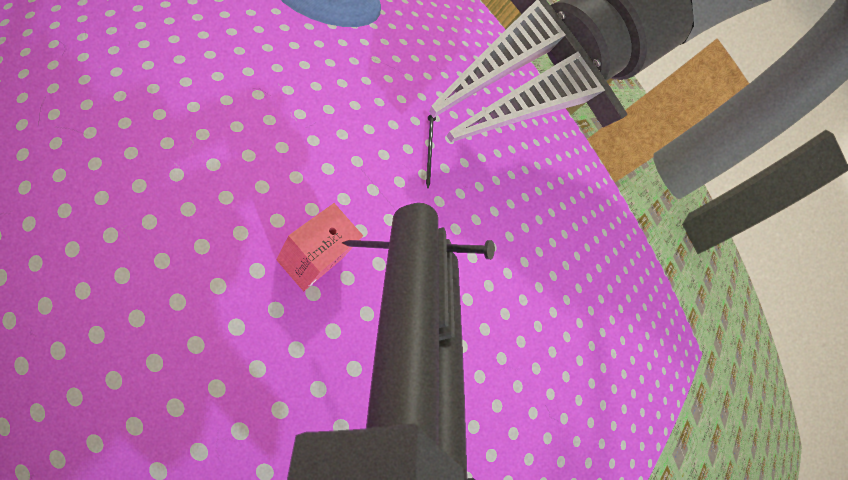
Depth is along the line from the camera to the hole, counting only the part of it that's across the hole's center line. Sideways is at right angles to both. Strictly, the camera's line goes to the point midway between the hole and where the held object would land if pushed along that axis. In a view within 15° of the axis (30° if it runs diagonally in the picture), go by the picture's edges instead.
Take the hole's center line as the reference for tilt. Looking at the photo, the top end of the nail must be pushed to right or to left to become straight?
left

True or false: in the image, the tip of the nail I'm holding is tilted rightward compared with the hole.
False

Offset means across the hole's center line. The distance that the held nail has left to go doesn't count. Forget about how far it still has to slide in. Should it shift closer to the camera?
No

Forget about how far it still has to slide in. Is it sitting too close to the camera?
Yes

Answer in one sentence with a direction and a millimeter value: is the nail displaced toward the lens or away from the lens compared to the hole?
It is displaced 7.7 mm toward the lens.
